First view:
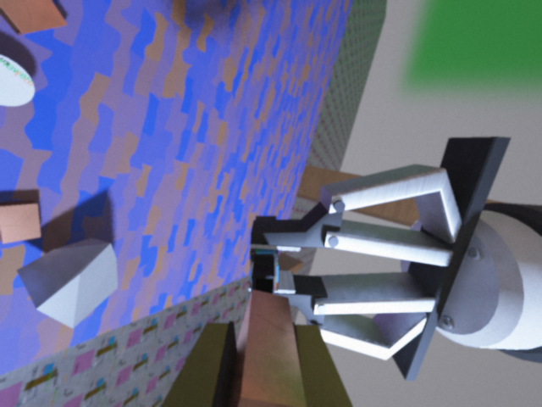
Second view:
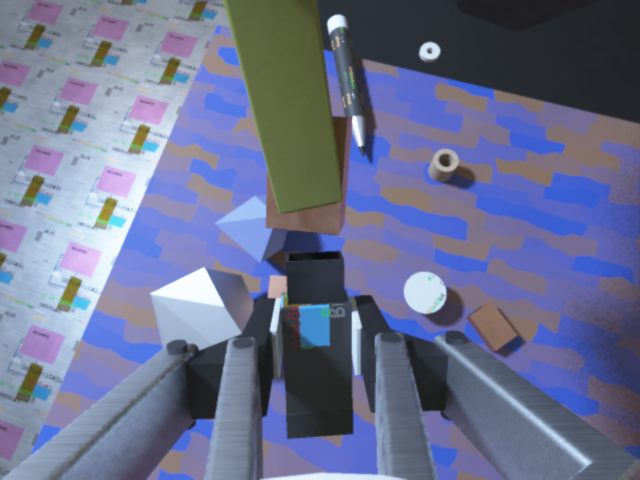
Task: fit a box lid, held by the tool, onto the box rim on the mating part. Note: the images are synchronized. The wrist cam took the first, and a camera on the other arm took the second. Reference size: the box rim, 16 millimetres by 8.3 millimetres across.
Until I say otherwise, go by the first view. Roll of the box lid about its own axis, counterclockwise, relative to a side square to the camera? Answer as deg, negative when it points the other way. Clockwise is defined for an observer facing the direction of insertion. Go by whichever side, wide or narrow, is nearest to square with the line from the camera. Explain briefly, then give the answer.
Across its leading end, its midline runs from (244, 314) to (279, 322)
Square to the camera, that would run from (244, 318) to (280, 318)
So it's rolled about 14° clockwise
Answer: -14
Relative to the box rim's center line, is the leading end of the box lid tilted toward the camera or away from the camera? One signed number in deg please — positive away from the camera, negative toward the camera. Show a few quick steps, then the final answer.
Leading end at (262, 318)
20 mm back along its center line: (261, 384)
If it were straight, that would be at (259, 390)
The difference has a component of 5.1 px toward the camera
At about 2.94 px/mm, that's 5.1 / 2.94 = 1.7 mm
Its tail end leans asin(1.7 / 20) = 5° that way, so its leading end points away from the camera
Answer: +5
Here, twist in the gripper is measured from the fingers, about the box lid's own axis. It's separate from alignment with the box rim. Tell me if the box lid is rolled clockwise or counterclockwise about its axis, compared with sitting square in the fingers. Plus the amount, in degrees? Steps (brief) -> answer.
Across its leading end, its midline runs from (244, 314) to (279, 322)
Square in the fingers, that would run from (244, 318) to (280, 318)
So it's rolled about 14° clockwise
Answer: Clockwise, 14°
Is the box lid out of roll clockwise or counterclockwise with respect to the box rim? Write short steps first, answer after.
Across its leading end, its midline runs from (244, 314) to (279, 322)
Matched to the box rim, that would run from (244, 318) to (280, 318)
So it's rolled about 15° clockwise
Answer: Clockwise
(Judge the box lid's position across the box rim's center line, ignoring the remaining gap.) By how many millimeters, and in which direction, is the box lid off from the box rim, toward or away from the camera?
1.9 mm away from the camera
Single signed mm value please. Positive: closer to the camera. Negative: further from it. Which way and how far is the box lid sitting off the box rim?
-1.9
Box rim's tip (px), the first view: (263, 294)
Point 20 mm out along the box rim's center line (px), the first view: (260, 348)
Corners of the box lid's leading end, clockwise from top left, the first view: (252, 288), (288, 296), (272, 346), (237, 339)
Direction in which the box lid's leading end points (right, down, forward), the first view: [-0.03, -0.21, 0.98]
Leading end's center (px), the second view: (306, 226)
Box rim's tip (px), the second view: (314, 256)
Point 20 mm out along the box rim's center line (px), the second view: (311, 185)
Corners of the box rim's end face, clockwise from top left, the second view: (285, 253), (340, 250), (344, 259), (285, 262)
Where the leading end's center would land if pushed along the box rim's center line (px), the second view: (307, 256)
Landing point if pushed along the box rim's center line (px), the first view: (263, 298)
